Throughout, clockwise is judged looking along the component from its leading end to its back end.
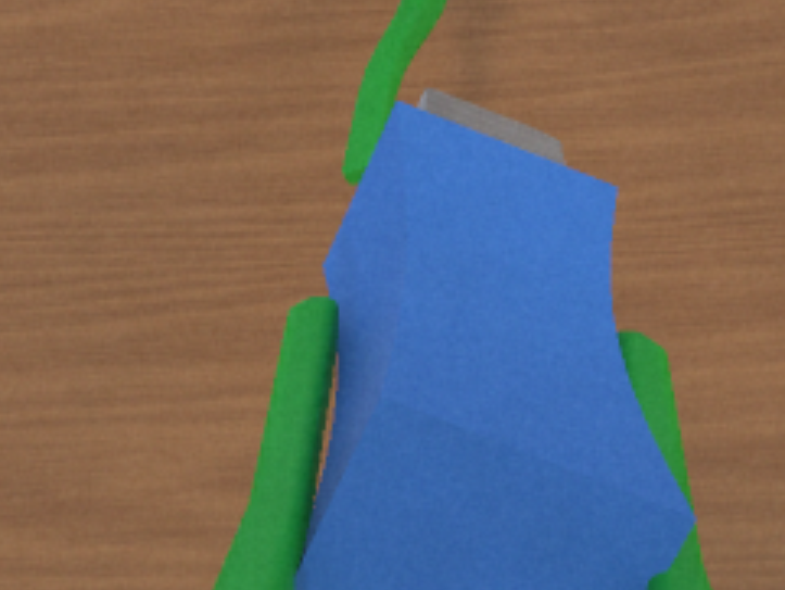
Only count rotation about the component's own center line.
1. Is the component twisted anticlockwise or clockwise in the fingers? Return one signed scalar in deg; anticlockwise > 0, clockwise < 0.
+20
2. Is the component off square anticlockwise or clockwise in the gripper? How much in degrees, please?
Anticlockwise, 20°
